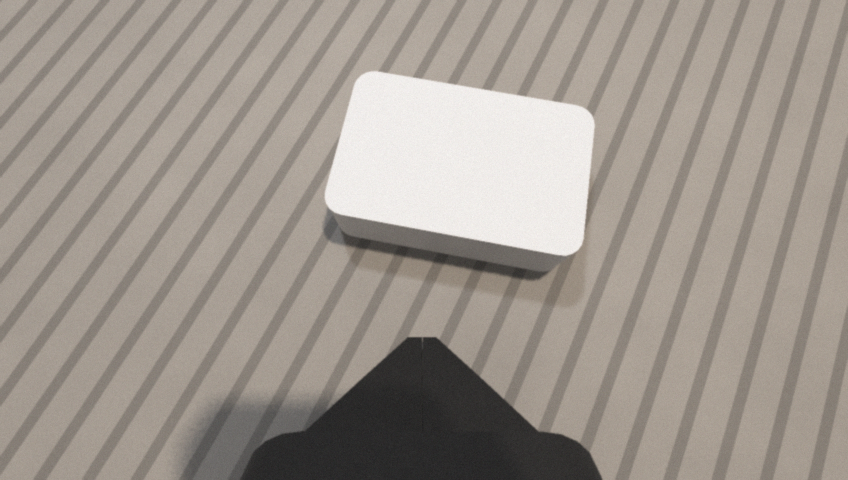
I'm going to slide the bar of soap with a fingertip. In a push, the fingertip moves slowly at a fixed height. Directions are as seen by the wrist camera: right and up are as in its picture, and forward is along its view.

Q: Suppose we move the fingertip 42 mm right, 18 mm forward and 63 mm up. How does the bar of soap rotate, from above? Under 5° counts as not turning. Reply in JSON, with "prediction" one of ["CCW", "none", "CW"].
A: {"prediction": "CCW"}

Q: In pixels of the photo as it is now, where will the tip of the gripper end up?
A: [532, 167]

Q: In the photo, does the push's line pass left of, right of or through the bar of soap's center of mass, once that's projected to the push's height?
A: Right of it
